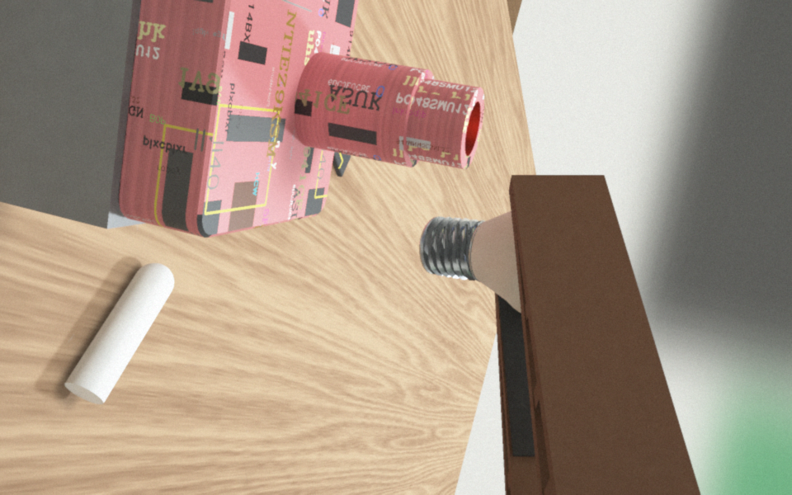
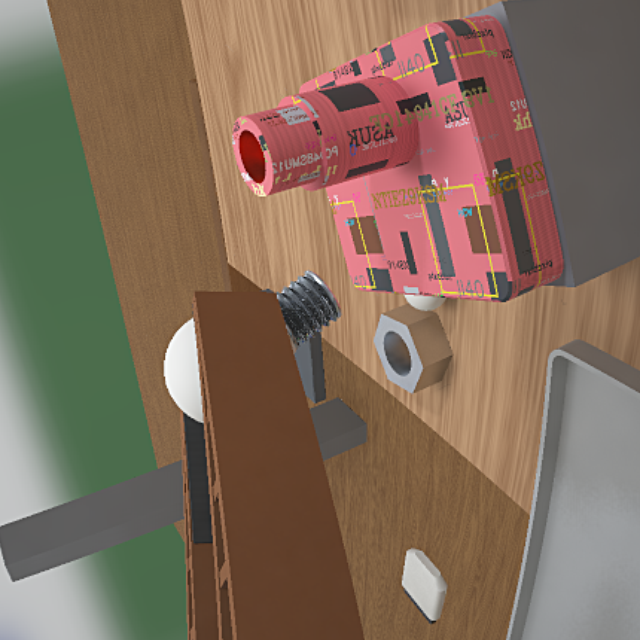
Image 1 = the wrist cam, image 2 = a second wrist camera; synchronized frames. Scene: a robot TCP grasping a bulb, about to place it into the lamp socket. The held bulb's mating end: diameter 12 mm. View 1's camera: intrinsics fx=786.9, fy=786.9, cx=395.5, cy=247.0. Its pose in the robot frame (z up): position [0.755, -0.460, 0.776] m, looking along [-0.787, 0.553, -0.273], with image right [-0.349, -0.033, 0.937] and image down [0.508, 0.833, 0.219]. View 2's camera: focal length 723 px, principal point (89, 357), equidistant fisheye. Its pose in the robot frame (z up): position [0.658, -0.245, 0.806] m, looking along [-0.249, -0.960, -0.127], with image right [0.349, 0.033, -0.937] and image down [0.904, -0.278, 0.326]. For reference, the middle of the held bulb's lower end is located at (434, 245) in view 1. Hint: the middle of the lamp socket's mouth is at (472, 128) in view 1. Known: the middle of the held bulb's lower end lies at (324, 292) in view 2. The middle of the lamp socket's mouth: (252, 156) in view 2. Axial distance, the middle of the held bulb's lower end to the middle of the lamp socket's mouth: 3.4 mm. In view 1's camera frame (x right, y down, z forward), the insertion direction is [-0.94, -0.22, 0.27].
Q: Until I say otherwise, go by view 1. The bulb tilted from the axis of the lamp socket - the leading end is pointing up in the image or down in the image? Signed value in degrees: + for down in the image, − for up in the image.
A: 6.8
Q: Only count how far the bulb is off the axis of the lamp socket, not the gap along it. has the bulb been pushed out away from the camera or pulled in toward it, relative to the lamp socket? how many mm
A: pulled in toward the camera, 28.7 mm
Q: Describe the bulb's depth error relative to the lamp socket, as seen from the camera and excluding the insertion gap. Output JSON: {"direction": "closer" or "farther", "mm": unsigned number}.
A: {"direction": "closer", "mm": 28.7}
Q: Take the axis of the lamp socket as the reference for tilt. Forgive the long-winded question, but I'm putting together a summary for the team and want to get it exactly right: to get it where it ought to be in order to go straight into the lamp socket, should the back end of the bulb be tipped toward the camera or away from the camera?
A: Away
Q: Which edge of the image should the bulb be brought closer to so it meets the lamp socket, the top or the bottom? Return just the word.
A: top
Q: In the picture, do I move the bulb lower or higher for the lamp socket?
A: Move it higher in the picture.
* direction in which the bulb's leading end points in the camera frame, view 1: [-0.81, -0.10, 0.58]
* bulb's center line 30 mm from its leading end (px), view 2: (205, 379)
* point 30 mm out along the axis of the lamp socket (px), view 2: (131, 191)
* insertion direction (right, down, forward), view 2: [0.94, -0.33, 0.13]
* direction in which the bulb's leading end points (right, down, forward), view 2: [0.81, -0.58, -0.08]
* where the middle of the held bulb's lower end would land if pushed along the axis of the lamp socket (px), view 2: (338, 287)
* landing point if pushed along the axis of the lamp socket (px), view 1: (418, 241)
